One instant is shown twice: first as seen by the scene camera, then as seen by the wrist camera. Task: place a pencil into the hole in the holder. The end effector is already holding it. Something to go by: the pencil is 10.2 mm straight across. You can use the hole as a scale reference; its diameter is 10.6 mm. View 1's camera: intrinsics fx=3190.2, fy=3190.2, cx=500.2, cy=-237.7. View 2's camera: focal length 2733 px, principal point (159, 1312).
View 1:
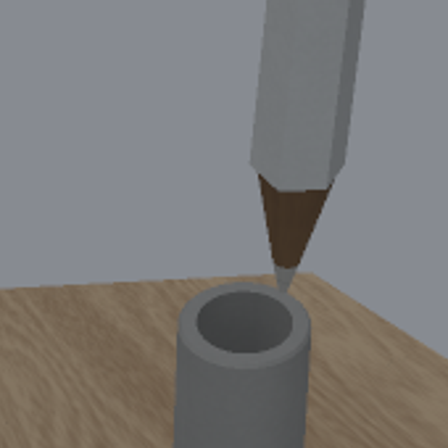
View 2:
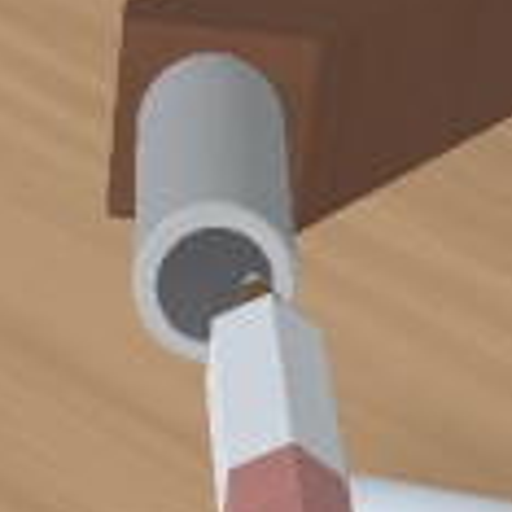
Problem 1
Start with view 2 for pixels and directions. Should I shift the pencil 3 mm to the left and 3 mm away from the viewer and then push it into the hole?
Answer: Not yet. Swing the pencil's rear end 2.2° away from the viewer, pivoting on its leading end. Then make that move, and push it straight in.
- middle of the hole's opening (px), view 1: (244, 322)
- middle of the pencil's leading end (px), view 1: (282, 290)
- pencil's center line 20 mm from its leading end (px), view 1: (299, 142)
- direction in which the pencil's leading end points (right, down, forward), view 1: [-0.12, 0.86, 0.50]
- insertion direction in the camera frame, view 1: [-0.08, 0.87, 0.49]
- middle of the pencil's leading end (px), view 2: (252, 279)
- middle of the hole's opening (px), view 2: (215, 286)
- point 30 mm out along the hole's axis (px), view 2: (219, 434)
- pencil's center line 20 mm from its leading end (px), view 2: (264, 367)
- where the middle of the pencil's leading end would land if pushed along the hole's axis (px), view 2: (251, 250)
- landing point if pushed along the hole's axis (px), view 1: (280, 337)
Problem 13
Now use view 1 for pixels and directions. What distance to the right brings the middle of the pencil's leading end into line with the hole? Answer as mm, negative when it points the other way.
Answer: -4
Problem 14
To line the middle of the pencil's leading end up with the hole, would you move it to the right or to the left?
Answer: left
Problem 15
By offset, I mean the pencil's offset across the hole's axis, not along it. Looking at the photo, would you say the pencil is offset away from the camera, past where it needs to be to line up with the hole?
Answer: No
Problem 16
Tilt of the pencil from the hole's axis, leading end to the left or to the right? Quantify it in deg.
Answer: left, 2.6°
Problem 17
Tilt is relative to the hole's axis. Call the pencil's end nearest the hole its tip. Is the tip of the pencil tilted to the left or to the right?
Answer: The tip is tilted to the left.
